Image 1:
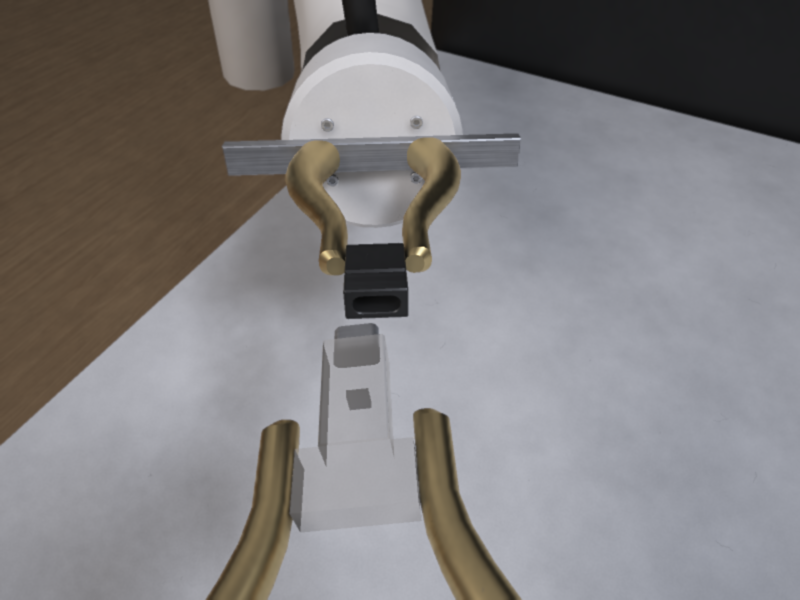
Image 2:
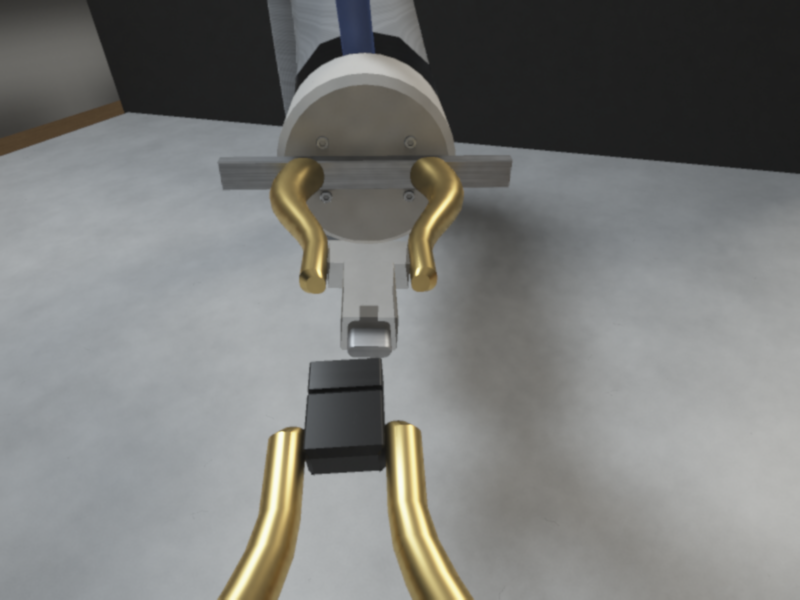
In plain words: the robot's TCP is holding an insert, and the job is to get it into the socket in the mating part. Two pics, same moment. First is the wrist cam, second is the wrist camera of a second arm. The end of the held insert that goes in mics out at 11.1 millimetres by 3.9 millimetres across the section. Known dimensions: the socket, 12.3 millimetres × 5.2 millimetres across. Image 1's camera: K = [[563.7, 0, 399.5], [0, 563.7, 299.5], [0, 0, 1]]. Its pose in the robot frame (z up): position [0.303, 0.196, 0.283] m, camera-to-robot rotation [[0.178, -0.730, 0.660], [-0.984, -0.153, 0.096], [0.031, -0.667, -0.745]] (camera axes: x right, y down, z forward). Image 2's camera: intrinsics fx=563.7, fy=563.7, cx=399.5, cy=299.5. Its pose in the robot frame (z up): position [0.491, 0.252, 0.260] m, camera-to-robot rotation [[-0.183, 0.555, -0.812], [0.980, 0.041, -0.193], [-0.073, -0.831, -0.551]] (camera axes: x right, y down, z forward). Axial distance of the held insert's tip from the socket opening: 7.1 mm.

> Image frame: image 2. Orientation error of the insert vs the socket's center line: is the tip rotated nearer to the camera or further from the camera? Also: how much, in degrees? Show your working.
Tip at (369, 352)
30 mm back along its center line: (368, 283)
If it were straight, that would be at (368, 269)
The difference has a component of 12.7 px further from the camera
At about 2.59 px/mm, that's 12.7 / 2.59 = 4.9 mm
Its rear end leans asin(4.9 / 30) = 9° that way, so its tip points nearer to the camera
Answer: 9° nearer
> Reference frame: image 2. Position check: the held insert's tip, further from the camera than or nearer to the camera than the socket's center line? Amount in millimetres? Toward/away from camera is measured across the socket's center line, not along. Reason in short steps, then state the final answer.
Image 2: tip at (369, 352), socket at (347, 371)
Image 1: tip at (356, 329), socket at (376, 304)
Let g be the gap along the axis, d the offset away from image 2's camera, and s the offset to the right in image 2
s ≈ 5.2 mm
In image 2 it looks 4.7 mm out along the axis: 0.79 g - 0.61 d + 0.02 s = 4.7
In image 1 it looks 6.0 mm out along the axis: 0.6 g + 0.79 d + 0.08 s = 6.0
Solving: g = 7.1 mm, d = 1.7 mm
Answer: 1.7 mm further
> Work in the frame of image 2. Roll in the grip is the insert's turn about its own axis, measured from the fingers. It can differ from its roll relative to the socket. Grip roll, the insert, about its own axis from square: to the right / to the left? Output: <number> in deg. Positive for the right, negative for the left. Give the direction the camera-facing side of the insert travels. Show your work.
Across its tip, its midline runs from (348, 351) to (390, 352)
Square in the fingers, that would run from (348, 352) to (390, 351)
So it's rolled about 2° to the right
Answer: 2
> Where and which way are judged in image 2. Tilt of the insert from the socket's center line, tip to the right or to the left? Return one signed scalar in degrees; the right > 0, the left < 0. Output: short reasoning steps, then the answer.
Tip at (369, 352)
30 mm back along its center line: (368, 283)
If it were straight, that would be at (368, 269)
The difference has a component of 0.6 px to the right
At about 3.52 px/mm, that's 0.6 / 3.52 = 0.2 mm
Its rear end leans asin(0.2 / 30) = 0° that way
Answer: 0
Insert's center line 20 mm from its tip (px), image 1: (356, 397)
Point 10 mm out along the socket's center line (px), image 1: (377, 329)
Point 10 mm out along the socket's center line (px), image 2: (348, 338)
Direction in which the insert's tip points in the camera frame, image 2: [0.05, 0.58, -0.81]
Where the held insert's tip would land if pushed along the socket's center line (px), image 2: (369, 375)
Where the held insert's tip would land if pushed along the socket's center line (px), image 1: (357, 312)
